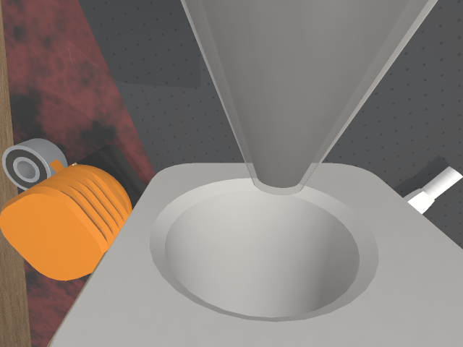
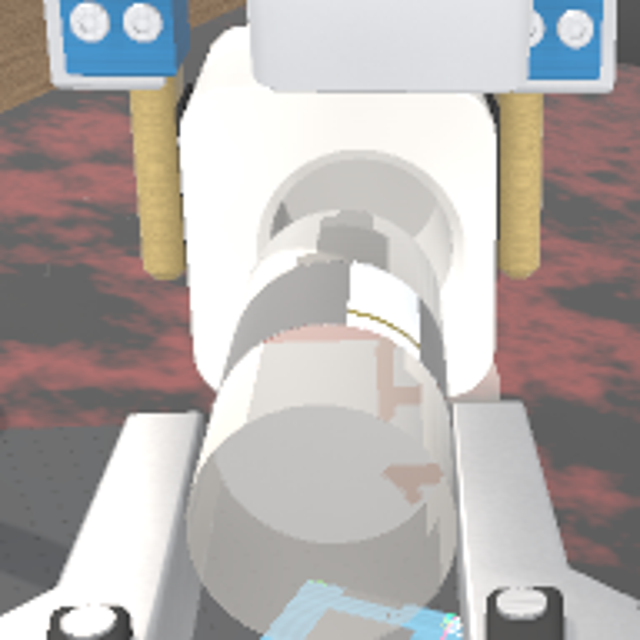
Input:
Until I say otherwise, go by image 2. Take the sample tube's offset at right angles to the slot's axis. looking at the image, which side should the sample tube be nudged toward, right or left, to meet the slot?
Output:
right

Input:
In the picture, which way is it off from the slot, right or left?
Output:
left

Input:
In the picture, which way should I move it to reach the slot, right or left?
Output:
right

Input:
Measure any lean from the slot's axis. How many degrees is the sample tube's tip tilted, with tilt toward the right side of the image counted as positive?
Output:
2°

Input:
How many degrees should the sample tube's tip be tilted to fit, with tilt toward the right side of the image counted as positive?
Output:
-2°

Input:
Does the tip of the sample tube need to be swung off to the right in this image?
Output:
No.

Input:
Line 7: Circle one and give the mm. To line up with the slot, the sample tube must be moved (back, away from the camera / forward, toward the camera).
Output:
Back, away from the camera, 2 mm

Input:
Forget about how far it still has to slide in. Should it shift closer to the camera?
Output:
No
